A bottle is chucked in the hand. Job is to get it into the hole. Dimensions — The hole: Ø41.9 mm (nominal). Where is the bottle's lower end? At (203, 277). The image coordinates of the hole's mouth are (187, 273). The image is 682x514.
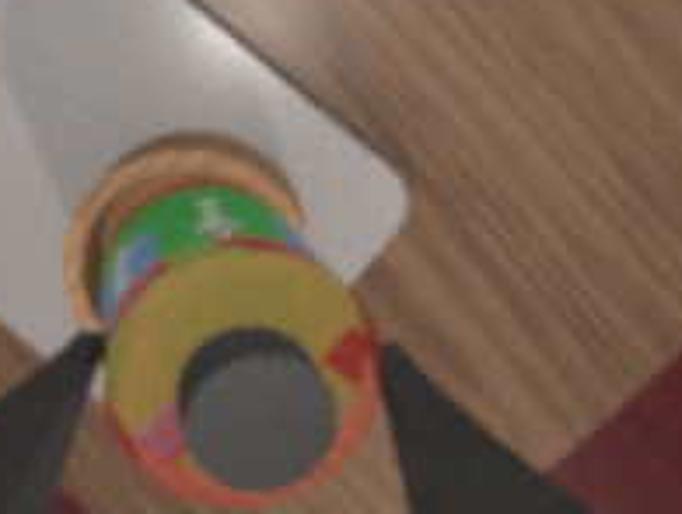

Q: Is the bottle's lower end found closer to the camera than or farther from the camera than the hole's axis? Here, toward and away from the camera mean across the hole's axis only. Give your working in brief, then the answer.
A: Leading end at (203, 277), hole at (187, 273)
Gap along the axis ≈ 5.9 mm
Pushed straight in, it lands at (204, 269)
Its miss has a component of 7.1 px closer to the camera
Scale that way ≈ 4.86 px/mm
Offset = 7.1 / 4.86 = 1.5 mm
Final answer: closer

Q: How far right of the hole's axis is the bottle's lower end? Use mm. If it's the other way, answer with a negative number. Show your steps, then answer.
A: Leading end at (203, 277), hole at (187, 273)
Gap along the axis ≈ 5.9 mm
Pushed straight in, it lands at (204, 269)
Its miss has a component of 16.6 px right
Scale that way ≈ 5.14 px/mm
Offset = 16.6 / 5.14 = 3.2 mm
Final answer: 3.2

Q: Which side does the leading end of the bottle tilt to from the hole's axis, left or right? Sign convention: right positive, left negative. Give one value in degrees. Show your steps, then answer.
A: Leading end at (203, 277)
50 mm back along its center line: (239, 369)
If it were straight, that would be at (186, 370)
The difference has a component of 52.0 px right
At about 7.09 px/mm, that's 52.0 / 7.09 = 7.3 mm
Its rear end leans asin(7.3 / 50) = 8° that way, so its leading end points left
Final answer: -8
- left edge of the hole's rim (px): (82, 249)
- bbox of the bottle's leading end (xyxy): [111, 189, 293, 361]
